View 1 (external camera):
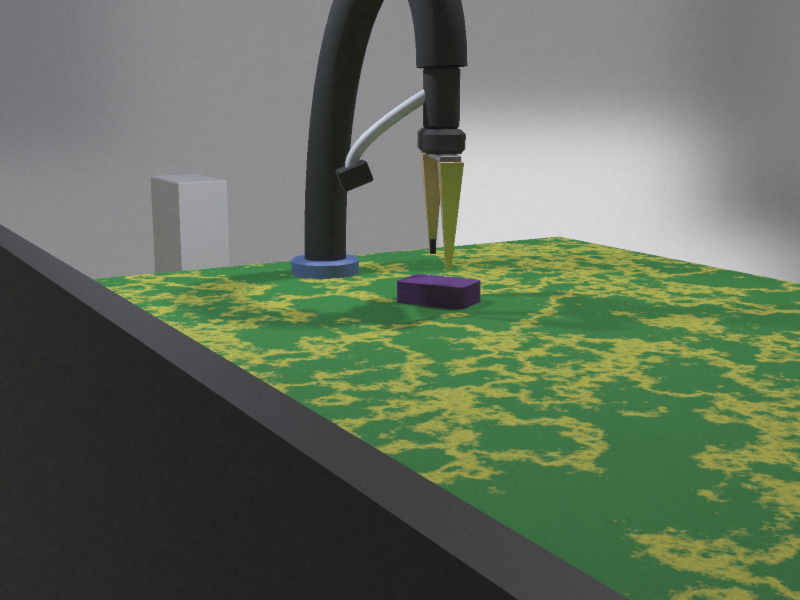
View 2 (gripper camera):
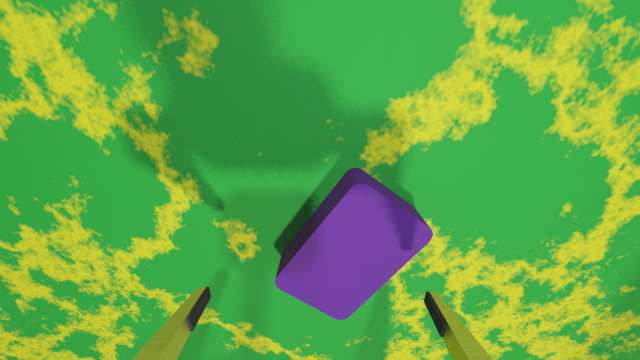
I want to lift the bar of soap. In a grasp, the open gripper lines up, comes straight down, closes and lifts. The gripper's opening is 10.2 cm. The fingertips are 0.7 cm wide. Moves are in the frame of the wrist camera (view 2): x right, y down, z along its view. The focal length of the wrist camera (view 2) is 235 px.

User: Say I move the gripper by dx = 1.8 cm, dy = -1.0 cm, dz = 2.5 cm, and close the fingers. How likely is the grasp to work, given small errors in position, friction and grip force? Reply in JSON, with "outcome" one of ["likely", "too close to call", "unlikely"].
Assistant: {"outcome": "too close to call"}
